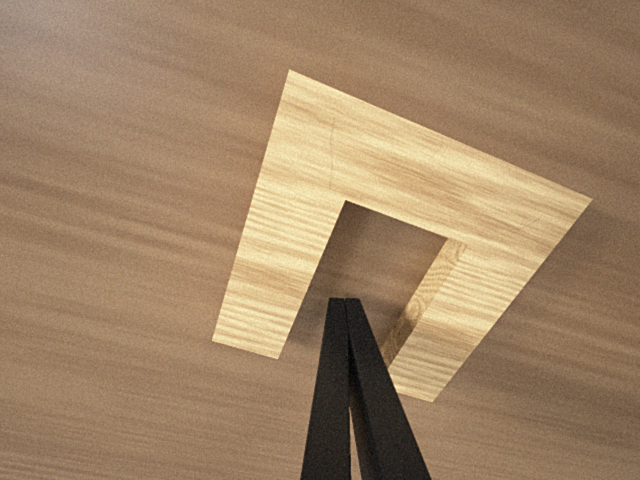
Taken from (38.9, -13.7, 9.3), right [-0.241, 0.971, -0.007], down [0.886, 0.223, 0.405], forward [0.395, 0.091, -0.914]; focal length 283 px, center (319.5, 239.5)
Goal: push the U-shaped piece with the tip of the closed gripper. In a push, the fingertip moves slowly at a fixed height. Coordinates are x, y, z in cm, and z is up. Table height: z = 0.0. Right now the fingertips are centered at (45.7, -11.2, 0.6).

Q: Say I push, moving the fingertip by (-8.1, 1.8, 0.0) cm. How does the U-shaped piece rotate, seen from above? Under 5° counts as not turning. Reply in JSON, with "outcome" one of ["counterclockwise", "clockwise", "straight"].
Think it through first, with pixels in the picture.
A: The push goes from (342, 320) to (485, 104).
In the picture, it goes mostly up.
The center of mass is at (383, 254).
The push's line passes through the center of mass.
Pushing up, through the center of mass, slides it with almost no turn.
Answer: {"outcome": "straight"}

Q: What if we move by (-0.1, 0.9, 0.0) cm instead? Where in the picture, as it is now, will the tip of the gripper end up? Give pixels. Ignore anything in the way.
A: (365, 322)

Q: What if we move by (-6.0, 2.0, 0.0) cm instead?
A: (460, 179)

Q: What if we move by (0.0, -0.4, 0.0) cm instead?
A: (332, 318)
